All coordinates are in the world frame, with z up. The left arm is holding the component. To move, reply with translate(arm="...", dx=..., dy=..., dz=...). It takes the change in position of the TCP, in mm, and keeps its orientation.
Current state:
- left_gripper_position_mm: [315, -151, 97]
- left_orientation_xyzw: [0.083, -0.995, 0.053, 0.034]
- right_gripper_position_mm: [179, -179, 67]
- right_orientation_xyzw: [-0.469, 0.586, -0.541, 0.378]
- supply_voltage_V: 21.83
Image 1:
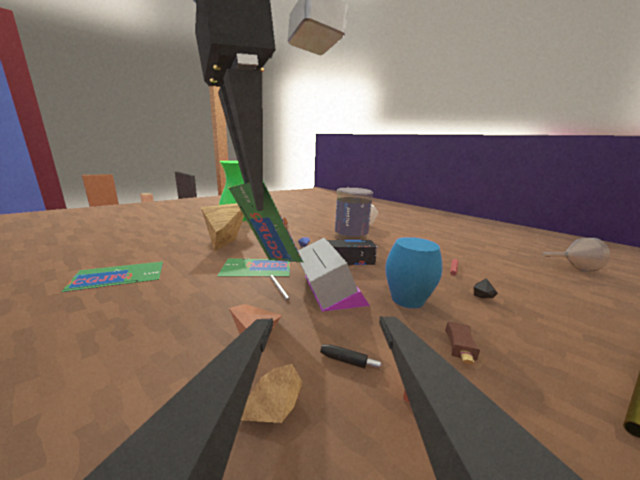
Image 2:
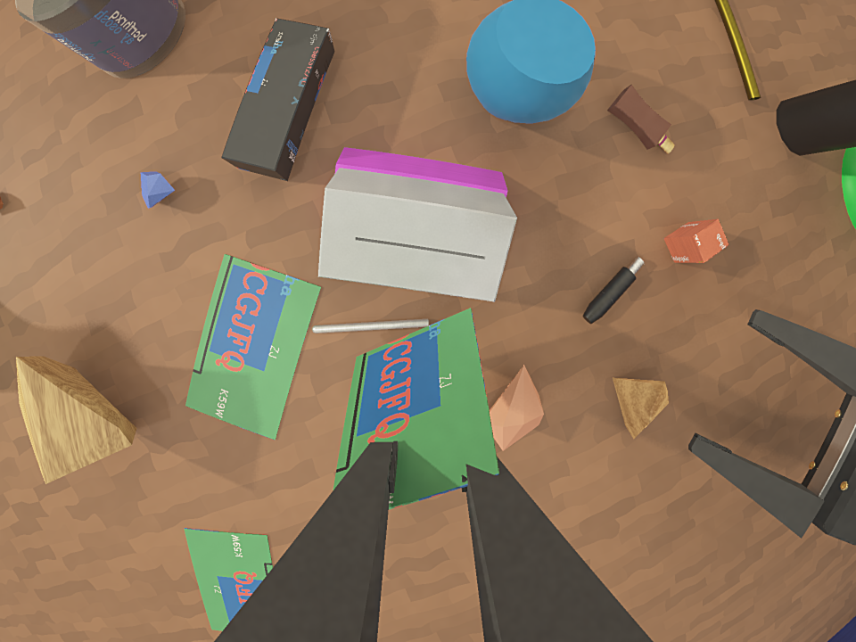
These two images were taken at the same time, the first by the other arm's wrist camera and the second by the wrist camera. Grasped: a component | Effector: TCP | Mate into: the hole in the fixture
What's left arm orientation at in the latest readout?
[0.083, -0.995, 0.053, 0.034]
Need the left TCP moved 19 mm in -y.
translate(arm="left", dx=0, dy=-19, dz=0)
